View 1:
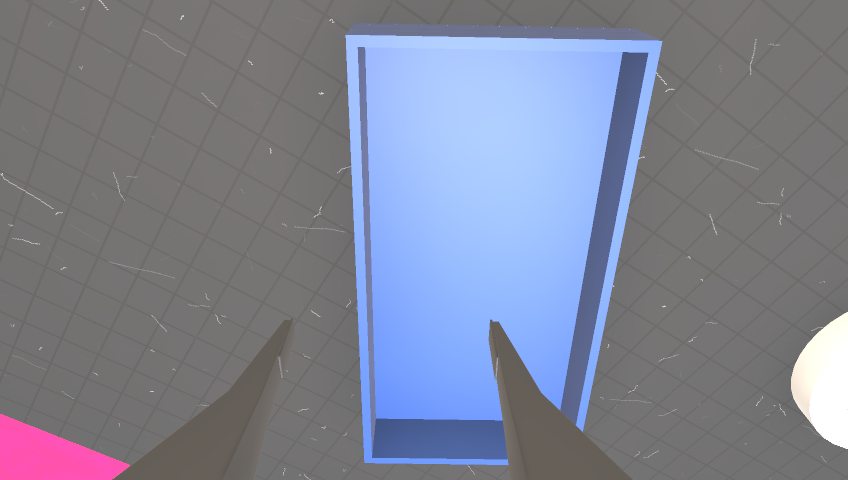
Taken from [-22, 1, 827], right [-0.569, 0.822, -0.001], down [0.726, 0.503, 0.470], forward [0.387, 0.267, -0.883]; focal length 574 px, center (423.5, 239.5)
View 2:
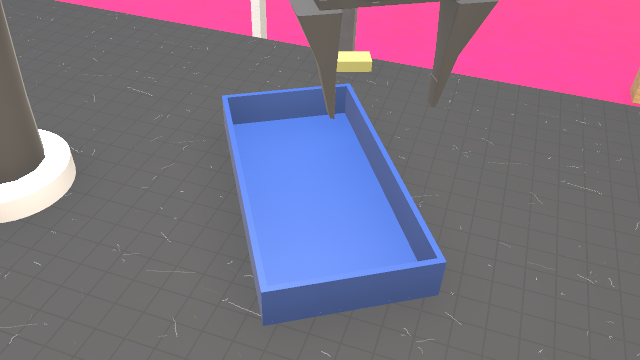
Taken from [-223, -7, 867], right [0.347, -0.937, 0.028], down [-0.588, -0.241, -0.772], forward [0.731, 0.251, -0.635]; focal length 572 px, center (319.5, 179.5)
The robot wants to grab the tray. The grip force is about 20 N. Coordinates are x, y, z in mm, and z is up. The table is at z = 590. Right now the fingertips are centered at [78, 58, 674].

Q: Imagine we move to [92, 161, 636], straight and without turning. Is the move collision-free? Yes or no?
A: Yes

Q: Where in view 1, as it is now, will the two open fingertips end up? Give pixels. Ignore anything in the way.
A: [502, 404] and [646, 404]

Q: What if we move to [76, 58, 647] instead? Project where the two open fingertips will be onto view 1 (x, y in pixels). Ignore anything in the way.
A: [311, 280] and [485, 281]

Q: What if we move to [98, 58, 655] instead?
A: [279, 332] and [451, 333]

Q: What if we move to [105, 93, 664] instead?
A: [347, 402] and [516, 403]
